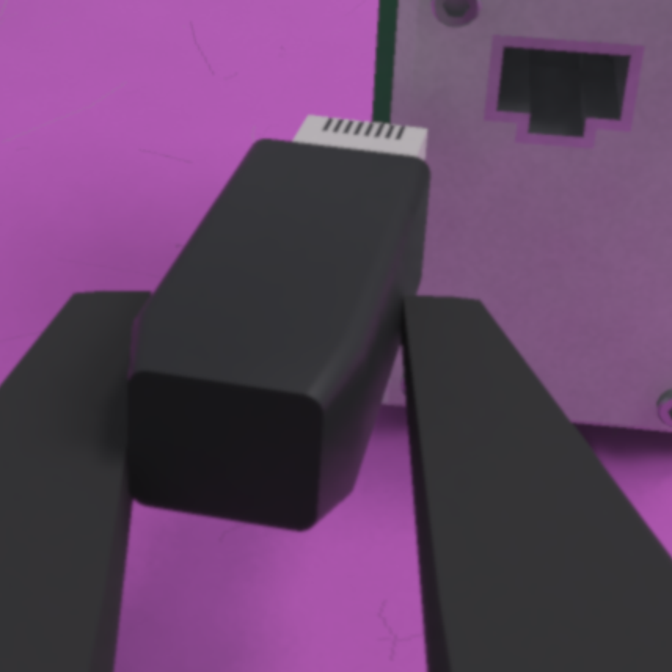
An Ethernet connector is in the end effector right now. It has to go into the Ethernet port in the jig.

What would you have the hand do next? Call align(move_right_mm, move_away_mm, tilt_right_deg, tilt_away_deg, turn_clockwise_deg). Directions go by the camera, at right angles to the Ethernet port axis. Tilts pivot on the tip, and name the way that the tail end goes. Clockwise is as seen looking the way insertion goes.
align(18.5, -5.4, 5, 9, 0)
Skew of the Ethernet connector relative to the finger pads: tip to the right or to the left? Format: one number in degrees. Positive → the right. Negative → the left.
+12
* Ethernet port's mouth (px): (562, 83)
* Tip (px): (365, 153)
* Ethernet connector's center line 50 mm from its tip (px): (241, 412)
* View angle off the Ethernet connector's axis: 23°
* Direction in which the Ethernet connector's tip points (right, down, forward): [0.22, -0.42, 0.88]
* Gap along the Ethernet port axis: 5.9 mm
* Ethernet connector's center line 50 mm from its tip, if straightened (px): (308, 506)
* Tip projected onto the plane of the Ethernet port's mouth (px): (370, 123)
